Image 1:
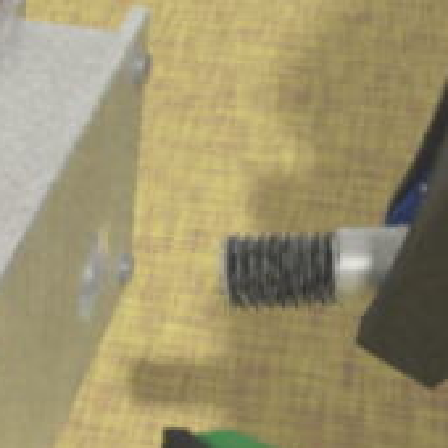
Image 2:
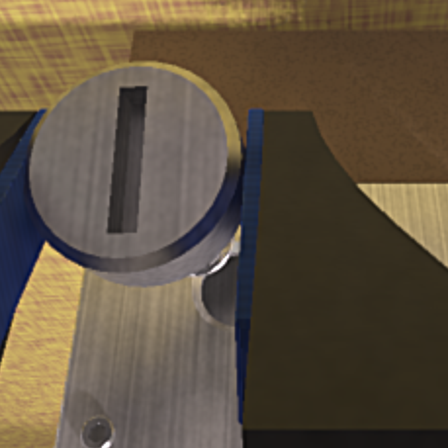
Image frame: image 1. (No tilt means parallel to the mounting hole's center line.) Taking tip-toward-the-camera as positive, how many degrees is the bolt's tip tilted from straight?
-3 degrees
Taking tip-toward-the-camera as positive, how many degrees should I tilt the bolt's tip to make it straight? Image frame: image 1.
3 degrees
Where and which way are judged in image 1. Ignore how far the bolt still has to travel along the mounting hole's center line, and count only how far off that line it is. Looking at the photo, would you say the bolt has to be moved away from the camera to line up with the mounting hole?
No
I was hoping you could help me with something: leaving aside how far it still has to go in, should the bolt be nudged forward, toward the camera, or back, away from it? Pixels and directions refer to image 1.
forward
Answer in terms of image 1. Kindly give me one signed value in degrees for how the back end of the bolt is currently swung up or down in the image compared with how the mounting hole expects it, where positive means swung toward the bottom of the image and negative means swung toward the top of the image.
-13°
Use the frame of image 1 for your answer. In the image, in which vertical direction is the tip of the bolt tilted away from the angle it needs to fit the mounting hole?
Down
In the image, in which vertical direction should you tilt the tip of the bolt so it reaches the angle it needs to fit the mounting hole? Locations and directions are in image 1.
Up
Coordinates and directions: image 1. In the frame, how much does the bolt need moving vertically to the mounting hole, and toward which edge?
2 mm, toward the bottom edge
